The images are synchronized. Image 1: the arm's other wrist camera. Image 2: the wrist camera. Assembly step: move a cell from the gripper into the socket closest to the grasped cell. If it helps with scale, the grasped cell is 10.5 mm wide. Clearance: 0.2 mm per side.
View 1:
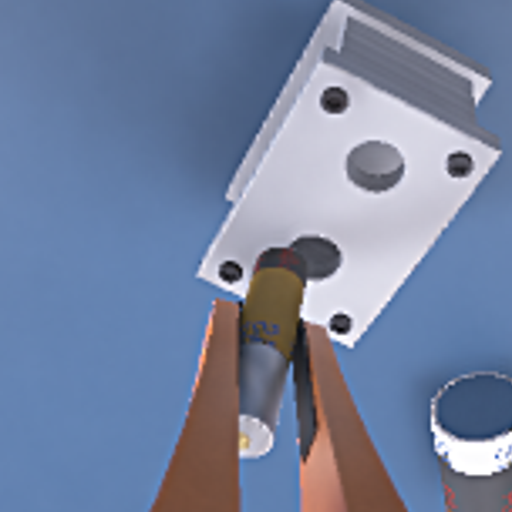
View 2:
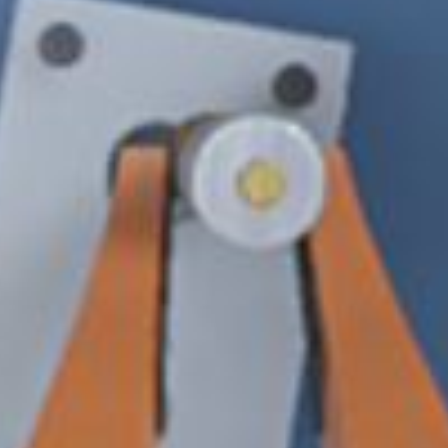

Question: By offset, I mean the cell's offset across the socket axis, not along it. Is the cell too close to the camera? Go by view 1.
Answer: No.
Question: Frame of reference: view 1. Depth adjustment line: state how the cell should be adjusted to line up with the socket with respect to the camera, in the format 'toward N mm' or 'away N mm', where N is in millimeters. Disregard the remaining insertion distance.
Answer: toward 0.8 mm
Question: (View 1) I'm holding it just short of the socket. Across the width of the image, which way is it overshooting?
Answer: To the left.
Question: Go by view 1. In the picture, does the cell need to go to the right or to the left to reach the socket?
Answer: It needs to go to the right.
